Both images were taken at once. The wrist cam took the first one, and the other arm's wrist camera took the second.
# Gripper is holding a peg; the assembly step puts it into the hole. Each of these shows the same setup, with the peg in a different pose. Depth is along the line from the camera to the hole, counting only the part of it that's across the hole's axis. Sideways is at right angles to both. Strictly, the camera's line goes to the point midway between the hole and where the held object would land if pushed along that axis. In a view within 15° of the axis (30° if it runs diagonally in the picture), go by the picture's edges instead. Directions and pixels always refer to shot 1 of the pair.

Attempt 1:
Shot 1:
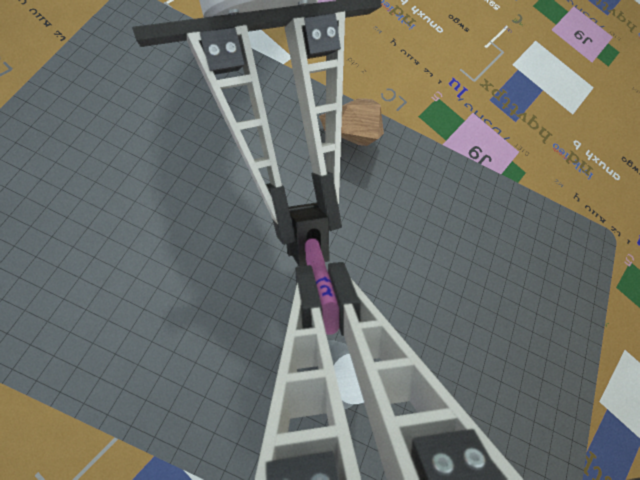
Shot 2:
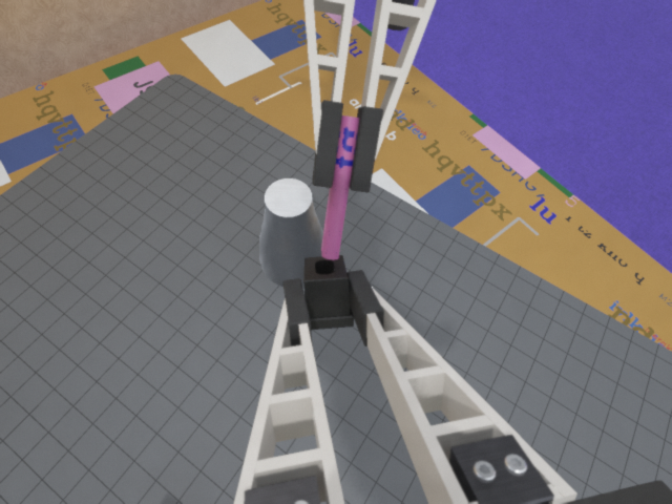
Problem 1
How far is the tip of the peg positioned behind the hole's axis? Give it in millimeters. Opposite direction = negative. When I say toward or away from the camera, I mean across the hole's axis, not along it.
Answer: 1.2
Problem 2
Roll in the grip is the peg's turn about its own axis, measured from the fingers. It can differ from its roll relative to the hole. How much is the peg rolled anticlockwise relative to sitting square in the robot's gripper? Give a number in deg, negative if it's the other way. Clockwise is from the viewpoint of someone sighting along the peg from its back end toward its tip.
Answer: 0.0
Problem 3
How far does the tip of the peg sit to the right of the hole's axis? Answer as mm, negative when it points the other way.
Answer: -4.0
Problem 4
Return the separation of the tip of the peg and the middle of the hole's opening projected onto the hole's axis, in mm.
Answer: 5.5 mm

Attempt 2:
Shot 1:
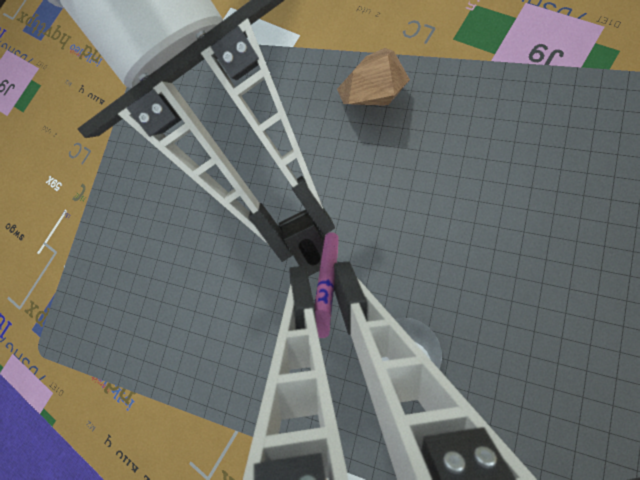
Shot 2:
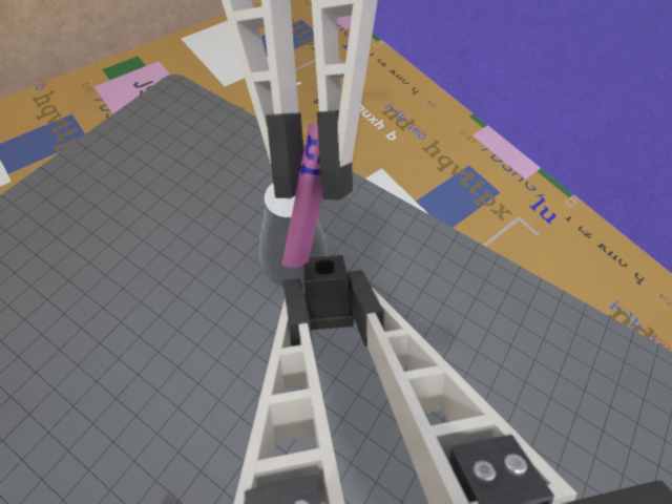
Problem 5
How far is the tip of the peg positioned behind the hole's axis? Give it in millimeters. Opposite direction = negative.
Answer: -2.1
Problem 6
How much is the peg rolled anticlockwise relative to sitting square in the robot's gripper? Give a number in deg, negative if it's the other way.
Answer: -2.0
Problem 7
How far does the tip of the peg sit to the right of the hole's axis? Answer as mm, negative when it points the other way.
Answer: 13.2
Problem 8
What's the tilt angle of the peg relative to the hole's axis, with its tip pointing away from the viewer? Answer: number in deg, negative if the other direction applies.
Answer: -3.6
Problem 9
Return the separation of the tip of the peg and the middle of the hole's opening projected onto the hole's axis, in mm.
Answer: 3.5 mm

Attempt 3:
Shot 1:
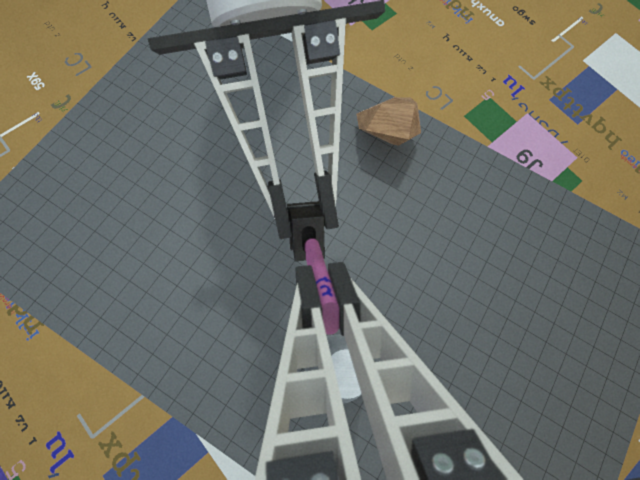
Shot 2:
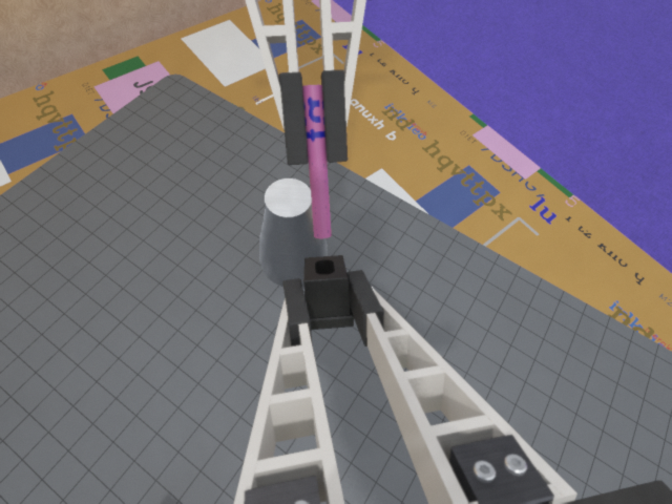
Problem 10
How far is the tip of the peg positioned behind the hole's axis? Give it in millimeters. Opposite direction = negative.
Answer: 0.0
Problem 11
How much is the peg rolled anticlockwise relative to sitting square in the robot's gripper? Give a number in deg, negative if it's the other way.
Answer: 0.0
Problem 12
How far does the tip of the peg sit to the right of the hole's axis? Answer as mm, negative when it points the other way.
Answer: 0.0
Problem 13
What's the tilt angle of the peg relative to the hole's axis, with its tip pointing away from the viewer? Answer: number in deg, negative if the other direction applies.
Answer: 0.0
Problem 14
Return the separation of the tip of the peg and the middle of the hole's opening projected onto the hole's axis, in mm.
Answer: 16.8 mm

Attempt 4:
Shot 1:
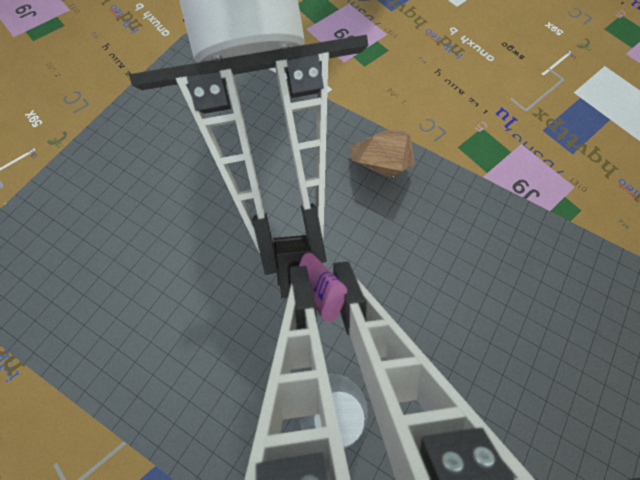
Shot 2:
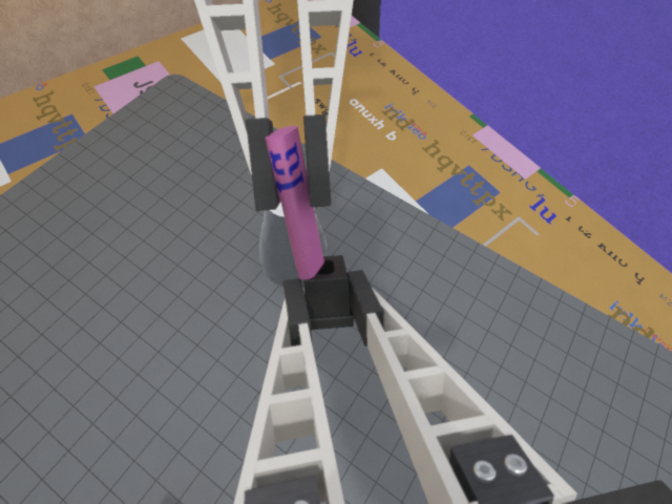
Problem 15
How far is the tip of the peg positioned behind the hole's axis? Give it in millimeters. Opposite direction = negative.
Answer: -4.8
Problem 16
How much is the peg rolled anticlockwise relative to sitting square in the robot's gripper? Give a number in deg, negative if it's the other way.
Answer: -25.7
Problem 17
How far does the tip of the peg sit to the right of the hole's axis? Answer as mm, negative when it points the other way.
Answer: 6.7
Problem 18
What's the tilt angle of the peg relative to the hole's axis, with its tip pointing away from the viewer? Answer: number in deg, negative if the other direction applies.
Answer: 9.4
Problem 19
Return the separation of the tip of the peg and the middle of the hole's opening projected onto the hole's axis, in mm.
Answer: 2.0 mm
